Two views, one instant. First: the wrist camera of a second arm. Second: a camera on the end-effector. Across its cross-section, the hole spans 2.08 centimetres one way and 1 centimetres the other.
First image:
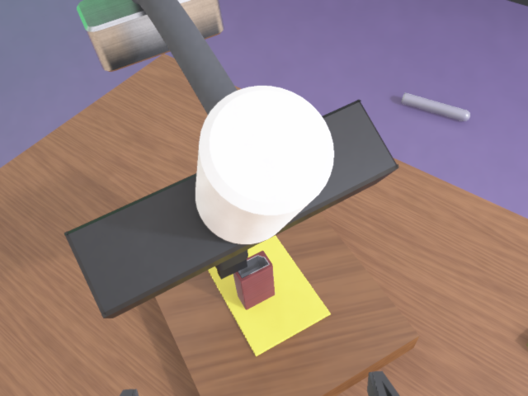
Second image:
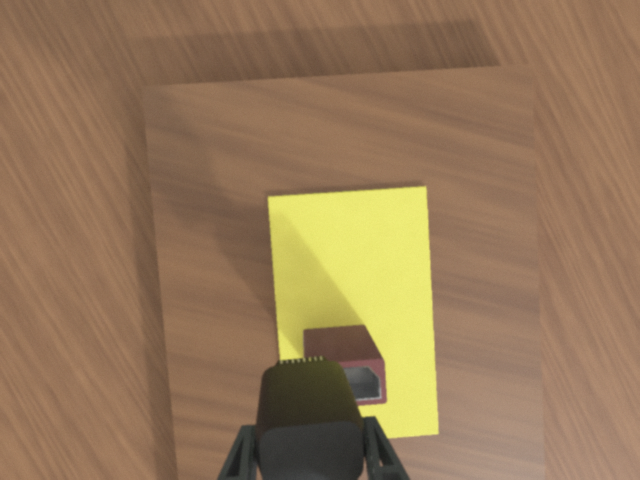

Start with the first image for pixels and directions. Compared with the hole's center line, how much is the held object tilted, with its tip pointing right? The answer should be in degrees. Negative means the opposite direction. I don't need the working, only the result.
-2
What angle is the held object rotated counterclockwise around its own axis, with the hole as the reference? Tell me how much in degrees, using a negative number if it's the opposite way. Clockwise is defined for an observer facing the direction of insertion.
0
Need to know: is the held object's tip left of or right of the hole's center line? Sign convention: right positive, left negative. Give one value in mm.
-14.2
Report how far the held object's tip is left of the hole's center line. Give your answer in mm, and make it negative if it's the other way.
14.2
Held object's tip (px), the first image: (231, 268)
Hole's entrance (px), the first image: (252, 265)
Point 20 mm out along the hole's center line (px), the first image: (249, 249)
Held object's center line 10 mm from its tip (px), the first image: (230, 260)
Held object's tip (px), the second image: (302, 372)
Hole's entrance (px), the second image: (345, 384)
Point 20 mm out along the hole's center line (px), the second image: (353, 412)
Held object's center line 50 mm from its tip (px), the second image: (311, 453)
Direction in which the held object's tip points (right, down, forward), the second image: [-0.08, -0.06, 1.00]
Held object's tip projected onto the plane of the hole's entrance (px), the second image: (302, 371)
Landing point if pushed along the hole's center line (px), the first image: (231, 268)
